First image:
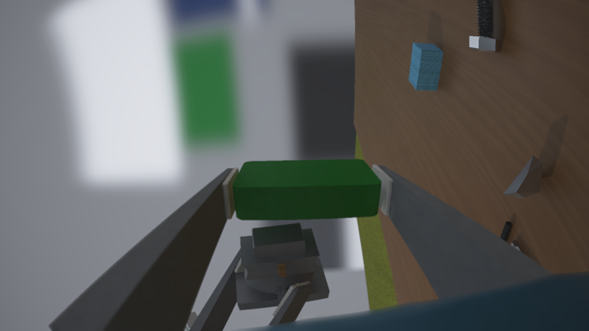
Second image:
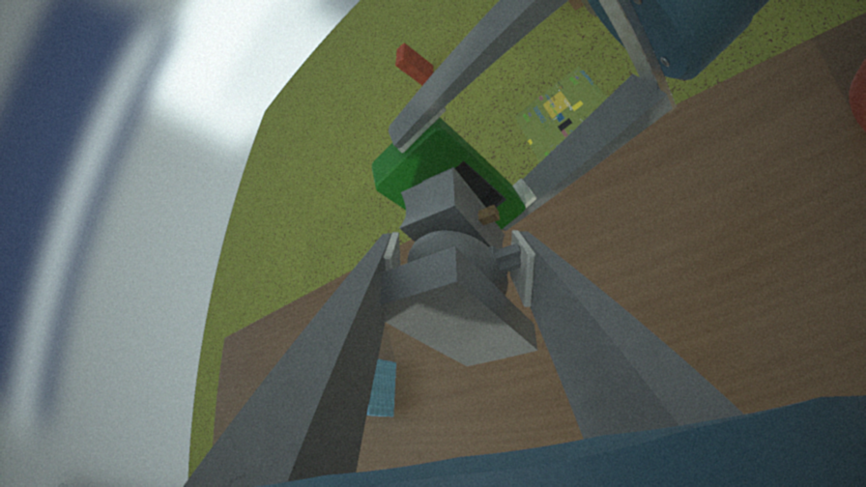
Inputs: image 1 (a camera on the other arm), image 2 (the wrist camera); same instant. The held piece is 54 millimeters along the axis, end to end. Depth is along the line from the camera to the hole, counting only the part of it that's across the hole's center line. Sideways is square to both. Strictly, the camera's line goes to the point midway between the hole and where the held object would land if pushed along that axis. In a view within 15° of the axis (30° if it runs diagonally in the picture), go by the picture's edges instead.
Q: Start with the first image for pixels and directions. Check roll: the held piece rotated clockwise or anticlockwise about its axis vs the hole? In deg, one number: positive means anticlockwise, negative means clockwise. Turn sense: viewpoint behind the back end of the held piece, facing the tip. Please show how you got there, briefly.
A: Across its tip, its midline runs from (253, 237) to (301, 231)
Matched to the hole, that would run from (253, 234) to (302, 234)
So it's rolled about 9° clockwise
So: -9

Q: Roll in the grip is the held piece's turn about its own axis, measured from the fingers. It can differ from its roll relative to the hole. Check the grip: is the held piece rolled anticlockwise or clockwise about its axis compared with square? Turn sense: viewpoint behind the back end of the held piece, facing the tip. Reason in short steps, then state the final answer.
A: Across its tip, its midline runs from (253, 237) to (301, 231)
Square in the fingers, that would run from (257, 246) to (295, 222)
So it's rolled about 31° anticlockwise
So: anticlockwise

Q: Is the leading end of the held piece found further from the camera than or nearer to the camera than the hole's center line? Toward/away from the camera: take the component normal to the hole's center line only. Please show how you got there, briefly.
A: The first image: tip at (277, 234), hole at (312, 206)
The second image: tip at (455, 194), hole at (470, 194)
Let g be the gap along the axis, d the offset away from the first image's camera, and s the offset to the right in the first image
s ≈ -16.9 mm
In the first image it looks 14.1 mm out along the axis: 0.89 g - 0.46 d - 0.03 s = 14.1
In the second image it looks -4.7 mm across the axis (right is positive): -0.95 d + 0.32 s = -4.7
Solving: g = 14.9 mm, d = -0.7 mm
So: nearer

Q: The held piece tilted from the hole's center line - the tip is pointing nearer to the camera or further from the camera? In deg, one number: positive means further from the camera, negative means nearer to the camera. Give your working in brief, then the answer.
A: Tip at (277, 234)
50 mm back along its center line: (281, 284)
If it were straight, that would be at (281, 302)
The difference has a component of 15.5 px further from the camera
At about 1.13 px/mm, that's 15.5 / 1.13 = 13.7 mm
Its back end leans asin(13.7 / 50) = 16° that way, so its tip points nearer to the camera
So: -16

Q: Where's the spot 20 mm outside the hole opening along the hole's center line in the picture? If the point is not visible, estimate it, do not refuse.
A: (311, 241)

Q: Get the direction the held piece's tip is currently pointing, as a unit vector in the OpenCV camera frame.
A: [0.00, -0.82, -0.57]

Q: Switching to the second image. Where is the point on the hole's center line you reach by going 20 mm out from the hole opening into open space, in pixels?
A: (485, 225)

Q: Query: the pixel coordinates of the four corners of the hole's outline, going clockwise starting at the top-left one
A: (433, 189), (463, 163), (504, 199), (476, 222)

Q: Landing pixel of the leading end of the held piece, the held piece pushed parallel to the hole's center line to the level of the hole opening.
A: (445, 172)

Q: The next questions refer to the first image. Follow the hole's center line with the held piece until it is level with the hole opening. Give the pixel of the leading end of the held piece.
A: (276, 208)
